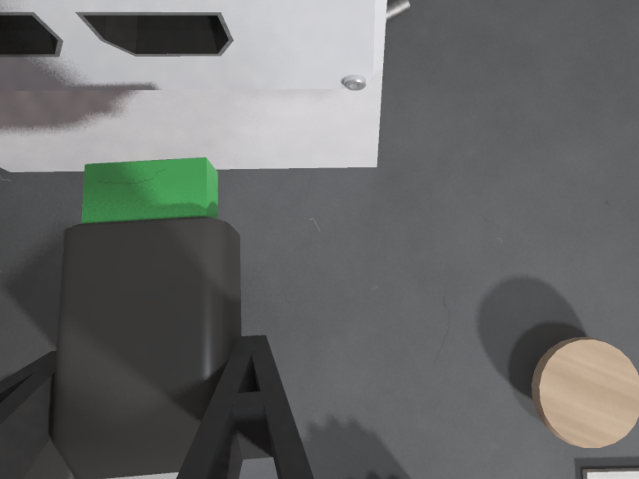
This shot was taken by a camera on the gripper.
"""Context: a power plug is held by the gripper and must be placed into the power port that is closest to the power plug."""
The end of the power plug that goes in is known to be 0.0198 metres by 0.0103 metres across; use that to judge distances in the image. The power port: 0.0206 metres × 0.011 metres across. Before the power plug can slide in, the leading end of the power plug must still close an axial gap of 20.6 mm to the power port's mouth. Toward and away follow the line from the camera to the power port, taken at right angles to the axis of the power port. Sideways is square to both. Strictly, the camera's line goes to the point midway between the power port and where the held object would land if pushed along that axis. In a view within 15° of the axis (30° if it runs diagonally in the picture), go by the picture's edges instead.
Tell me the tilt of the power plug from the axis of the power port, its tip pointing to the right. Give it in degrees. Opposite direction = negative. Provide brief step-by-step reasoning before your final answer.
Tip at (158, 171)
30 mm back along its center line: (155, 343)
If it were straight, that would be at (151, 344)
The difference has a component of 3.0 px to the right
At about 6.67 px/mm, that's 3.0 / 6.67 = 0.4 mm
Its back end leans asin(0.4 / 30) = 1° that way, so its tip points to the left
=> -1
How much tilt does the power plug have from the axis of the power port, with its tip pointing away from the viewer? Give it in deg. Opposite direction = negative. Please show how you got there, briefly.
If it were straight, the power plug would be seen about 73° from end-on
It's seen about 68° from end-on
Its back end leans 73 - 68 = 5° toward the viewer, so its tip points away from the viewer
=> 5
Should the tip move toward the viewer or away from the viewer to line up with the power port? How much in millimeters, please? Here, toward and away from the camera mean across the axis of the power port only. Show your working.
Tip at (158, 171), power port at (164, 35)
Gap along the axis ≈ 20.6 mm
Pushed straight in, it lands at (163, 62)
Its miss has a component of 27.2 px away from the viewer
Scale that way ≈ 2.97 px/mm
Offset = 27.2 / 2.97 = 9.2 mm
=> Toward, 9.2 mm
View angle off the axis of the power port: 60°
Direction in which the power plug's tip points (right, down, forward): [-0.08, -0.97, 0.22]
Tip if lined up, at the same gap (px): (159, 154)
